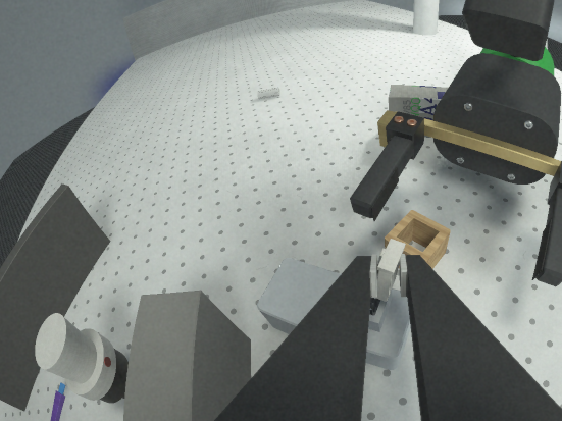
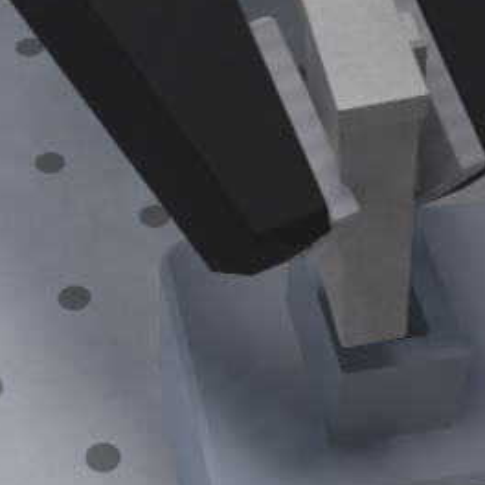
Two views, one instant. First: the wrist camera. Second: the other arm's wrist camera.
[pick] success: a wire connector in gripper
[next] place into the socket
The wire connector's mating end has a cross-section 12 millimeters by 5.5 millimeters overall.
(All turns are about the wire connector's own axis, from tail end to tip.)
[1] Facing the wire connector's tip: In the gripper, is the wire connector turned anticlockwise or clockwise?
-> Anticlockwise
